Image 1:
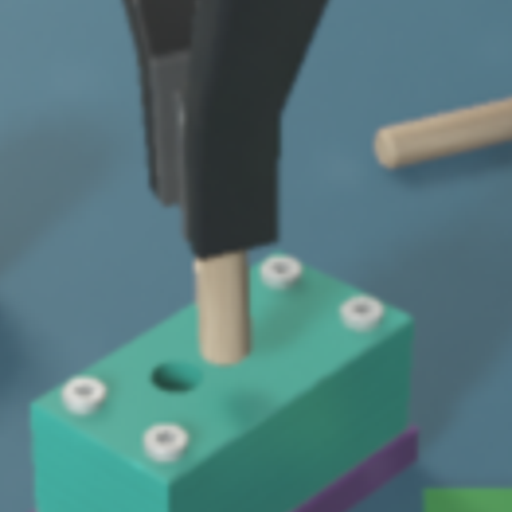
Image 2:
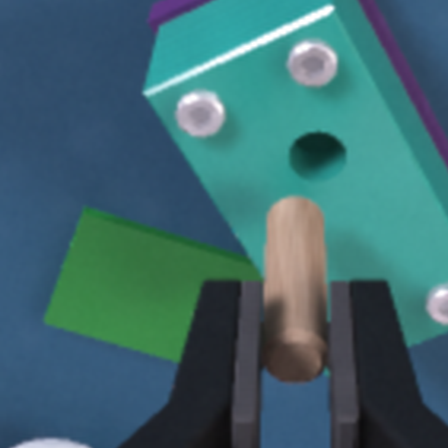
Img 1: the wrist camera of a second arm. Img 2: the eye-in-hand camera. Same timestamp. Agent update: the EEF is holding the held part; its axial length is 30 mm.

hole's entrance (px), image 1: (176, 377)
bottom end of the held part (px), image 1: (226, 353)
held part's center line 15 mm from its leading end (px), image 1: (222, 267)
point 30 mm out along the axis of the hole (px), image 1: (175, 202)
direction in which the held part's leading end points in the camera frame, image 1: [0.07, 0.78, 0.62]
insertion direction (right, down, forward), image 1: [0.03, 0.79, 0.61]
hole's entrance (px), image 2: (317, 156)
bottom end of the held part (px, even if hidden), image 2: (295, 217)
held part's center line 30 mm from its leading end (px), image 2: (295, 361)
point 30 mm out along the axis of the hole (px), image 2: (321, 296)
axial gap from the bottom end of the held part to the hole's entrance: 5 mm
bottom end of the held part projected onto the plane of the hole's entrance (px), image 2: (295, 199)
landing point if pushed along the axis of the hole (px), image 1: (226, 378)
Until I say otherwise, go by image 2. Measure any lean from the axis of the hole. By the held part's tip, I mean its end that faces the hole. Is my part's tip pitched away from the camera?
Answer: Yes.
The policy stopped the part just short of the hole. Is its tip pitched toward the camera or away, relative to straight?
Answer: Its tip is pitched away from the camera.
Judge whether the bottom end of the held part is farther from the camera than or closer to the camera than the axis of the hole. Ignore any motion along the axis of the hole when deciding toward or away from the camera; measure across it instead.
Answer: farther
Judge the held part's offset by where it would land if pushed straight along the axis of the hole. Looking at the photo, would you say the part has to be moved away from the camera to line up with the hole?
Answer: No
